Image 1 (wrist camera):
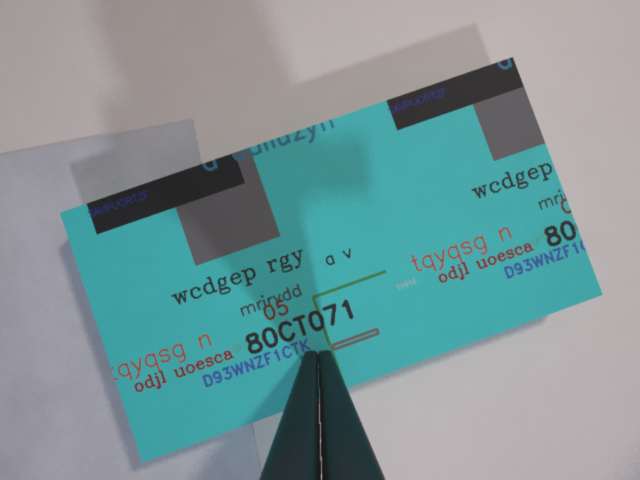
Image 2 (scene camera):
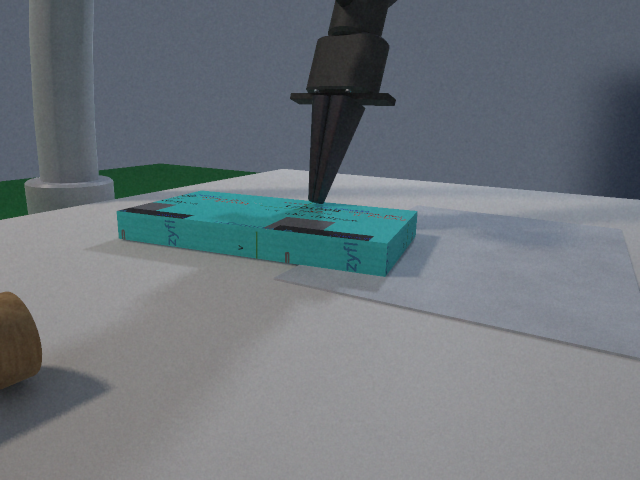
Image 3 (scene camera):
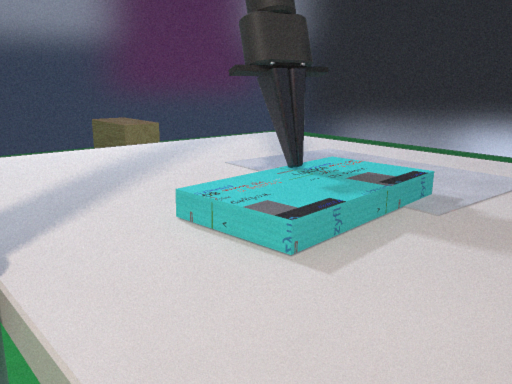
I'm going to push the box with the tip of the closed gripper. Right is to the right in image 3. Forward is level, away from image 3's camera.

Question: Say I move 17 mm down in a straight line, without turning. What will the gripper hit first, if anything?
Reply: The box
